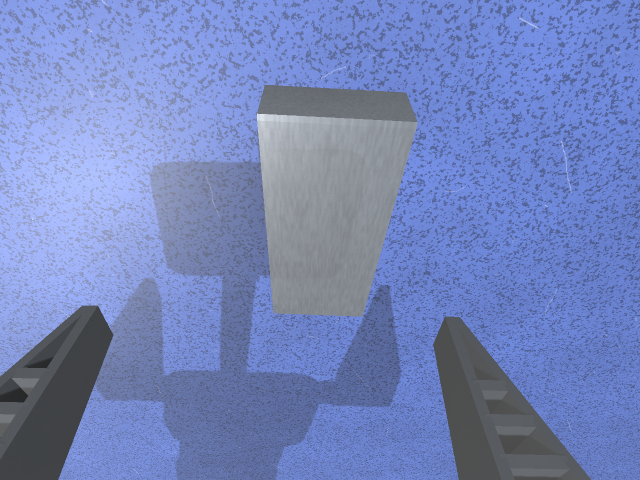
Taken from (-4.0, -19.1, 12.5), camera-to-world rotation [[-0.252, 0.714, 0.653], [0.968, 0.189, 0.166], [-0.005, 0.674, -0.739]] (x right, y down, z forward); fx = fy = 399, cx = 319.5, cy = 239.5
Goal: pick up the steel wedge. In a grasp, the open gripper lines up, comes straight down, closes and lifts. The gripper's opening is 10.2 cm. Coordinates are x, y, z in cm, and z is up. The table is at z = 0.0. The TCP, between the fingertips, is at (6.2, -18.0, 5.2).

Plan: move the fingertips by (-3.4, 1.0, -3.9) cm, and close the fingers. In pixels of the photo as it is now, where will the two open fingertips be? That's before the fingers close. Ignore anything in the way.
(177, 164) and (487, 176)

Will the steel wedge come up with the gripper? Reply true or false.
true

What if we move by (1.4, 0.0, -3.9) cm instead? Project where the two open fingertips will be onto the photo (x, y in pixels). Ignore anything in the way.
(149, 260) and (402, 269)
